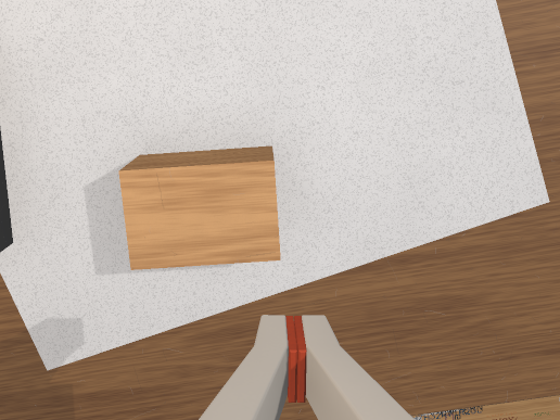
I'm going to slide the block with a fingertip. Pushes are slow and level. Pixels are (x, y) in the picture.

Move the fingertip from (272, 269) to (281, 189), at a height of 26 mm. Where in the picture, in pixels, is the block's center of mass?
(205, 204)

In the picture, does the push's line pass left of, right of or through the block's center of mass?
Right of it

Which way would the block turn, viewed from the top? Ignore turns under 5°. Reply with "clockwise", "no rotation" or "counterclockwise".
counterclockwise
